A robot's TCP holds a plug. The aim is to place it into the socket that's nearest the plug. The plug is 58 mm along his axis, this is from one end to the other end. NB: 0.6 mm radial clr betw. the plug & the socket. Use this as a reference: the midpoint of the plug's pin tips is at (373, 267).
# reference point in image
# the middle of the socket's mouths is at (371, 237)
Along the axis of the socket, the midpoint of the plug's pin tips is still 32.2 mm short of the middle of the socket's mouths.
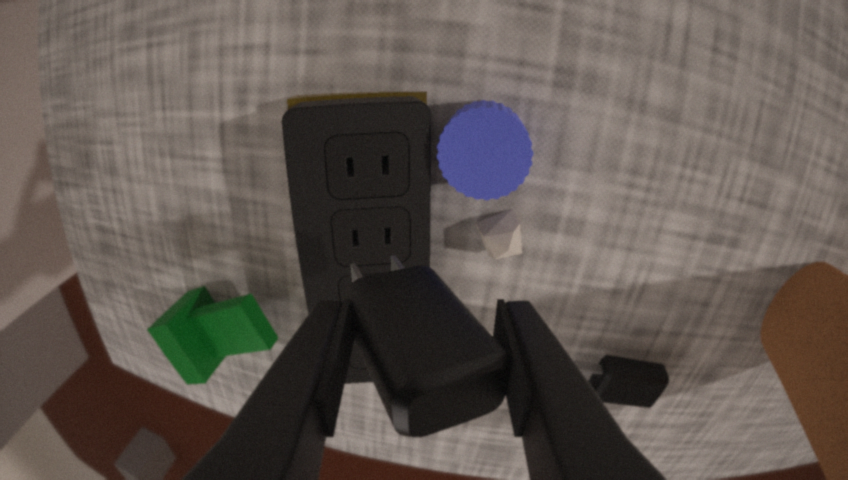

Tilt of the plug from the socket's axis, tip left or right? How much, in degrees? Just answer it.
14 deg left
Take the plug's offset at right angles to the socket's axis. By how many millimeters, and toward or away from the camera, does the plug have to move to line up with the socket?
5 mm away from the camera.
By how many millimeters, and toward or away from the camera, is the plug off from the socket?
5 mm toward the camera.
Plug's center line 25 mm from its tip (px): (401, 313)
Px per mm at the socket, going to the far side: 2.4
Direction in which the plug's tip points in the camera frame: [-0.39, -0.41, 0.83]
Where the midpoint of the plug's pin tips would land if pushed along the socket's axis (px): (370, 226)
